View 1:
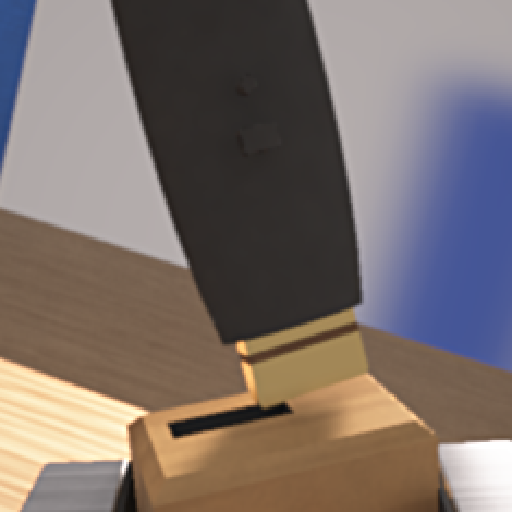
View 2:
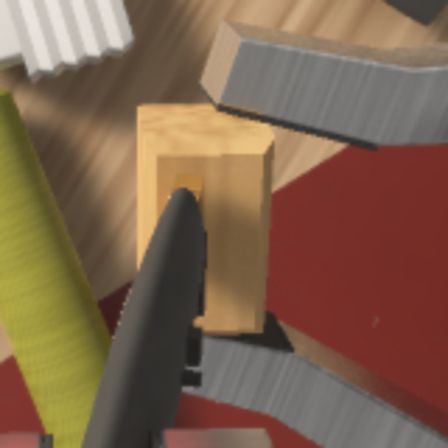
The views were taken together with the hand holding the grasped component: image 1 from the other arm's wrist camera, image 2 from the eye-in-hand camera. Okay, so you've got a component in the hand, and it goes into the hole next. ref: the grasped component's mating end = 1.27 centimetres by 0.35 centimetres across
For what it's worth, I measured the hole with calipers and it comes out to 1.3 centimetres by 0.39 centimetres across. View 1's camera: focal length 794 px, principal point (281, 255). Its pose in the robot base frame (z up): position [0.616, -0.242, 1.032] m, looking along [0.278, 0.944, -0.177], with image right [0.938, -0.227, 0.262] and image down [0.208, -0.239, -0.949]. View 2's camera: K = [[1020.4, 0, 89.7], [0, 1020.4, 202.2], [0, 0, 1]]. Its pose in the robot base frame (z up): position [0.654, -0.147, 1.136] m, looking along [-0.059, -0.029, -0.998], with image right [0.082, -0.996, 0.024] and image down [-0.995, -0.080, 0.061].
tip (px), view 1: (311, 387)
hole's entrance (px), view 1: (230, 417)
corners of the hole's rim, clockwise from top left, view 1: (166, 422), (282, 398), (294, 412), (173, 439)
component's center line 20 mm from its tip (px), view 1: (265, 209)
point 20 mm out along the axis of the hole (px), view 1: (214, 234)
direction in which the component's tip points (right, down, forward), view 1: [0.25, 0.96, 0.09]
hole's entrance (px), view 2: (191, 274)
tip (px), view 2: (190, 215)
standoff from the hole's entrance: 1 mm
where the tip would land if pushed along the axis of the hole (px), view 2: (189, 211)
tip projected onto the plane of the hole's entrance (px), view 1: (311, 398)

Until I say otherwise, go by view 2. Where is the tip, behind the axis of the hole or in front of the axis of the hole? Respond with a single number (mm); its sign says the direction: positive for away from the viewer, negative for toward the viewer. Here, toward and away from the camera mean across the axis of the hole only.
-9

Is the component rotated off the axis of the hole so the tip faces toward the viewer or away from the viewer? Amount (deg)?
3.6° toward

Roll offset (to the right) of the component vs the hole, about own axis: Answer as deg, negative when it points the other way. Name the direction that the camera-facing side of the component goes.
-0.2
